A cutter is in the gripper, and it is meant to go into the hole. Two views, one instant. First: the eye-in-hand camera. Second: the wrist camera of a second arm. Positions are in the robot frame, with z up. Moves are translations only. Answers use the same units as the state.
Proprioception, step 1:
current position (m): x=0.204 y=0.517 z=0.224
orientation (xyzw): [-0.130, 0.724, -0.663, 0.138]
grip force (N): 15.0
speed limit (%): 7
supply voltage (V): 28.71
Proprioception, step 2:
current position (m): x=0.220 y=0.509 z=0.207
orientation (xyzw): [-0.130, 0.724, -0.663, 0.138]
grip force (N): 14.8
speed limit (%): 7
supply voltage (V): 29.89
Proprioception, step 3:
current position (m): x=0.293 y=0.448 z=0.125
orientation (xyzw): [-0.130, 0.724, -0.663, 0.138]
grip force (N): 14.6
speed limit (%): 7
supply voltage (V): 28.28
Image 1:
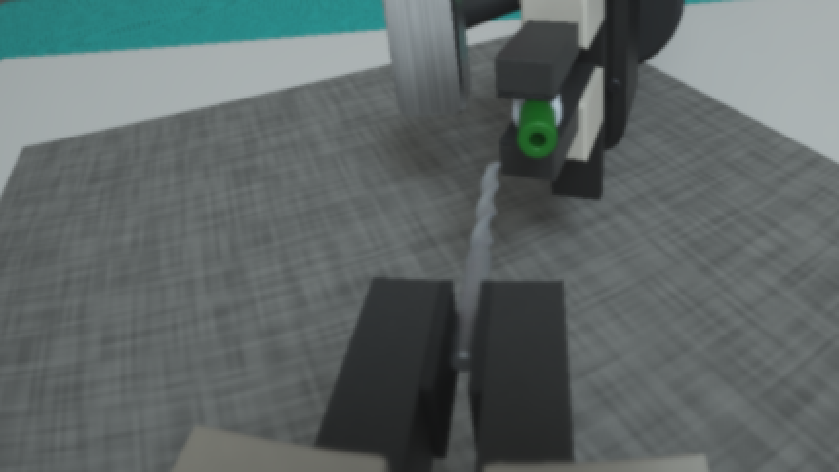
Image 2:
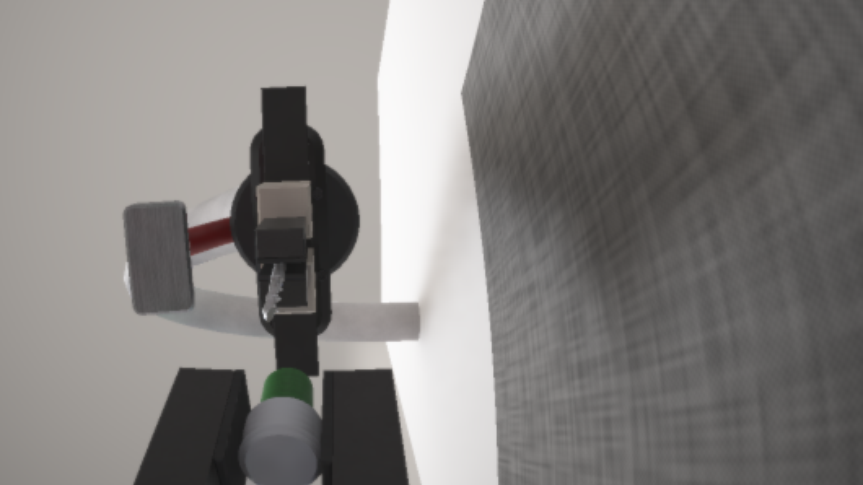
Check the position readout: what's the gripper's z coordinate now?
0.125
